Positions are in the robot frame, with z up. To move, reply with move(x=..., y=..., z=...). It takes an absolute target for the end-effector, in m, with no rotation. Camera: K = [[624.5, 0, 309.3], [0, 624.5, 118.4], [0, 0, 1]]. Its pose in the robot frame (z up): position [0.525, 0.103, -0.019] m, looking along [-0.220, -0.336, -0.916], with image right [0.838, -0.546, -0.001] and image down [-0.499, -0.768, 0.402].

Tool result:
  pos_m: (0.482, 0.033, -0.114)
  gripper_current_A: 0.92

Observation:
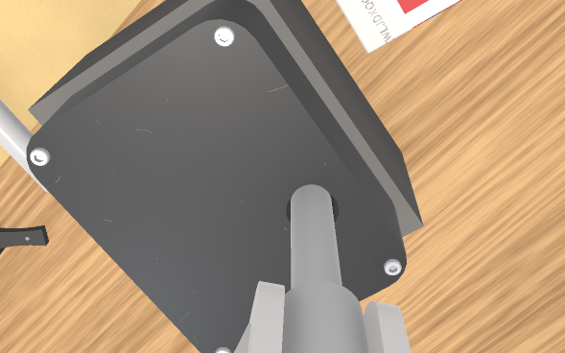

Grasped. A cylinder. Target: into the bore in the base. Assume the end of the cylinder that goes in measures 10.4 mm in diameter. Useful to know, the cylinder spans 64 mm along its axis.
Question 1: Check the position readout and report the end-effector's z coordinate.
-0.114 m
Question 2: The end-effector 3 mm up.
move(x=0.482, y=0.033, z=-0.111)
